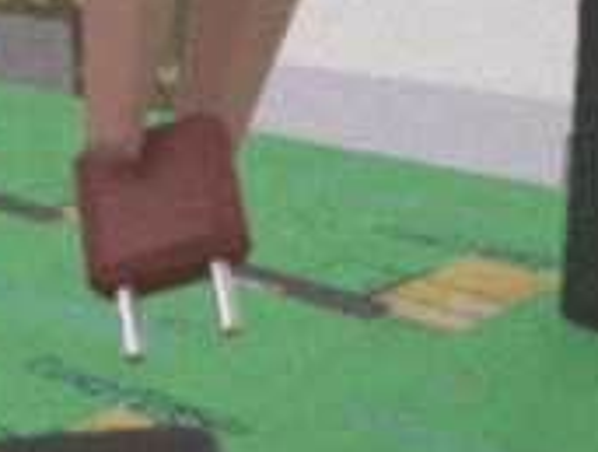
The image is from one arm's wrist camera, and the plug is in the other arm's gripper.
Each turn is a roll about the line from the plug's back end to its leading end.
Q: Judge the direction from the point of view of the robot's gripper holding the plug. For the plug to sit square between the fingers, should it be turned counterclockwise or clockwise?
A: clockwise
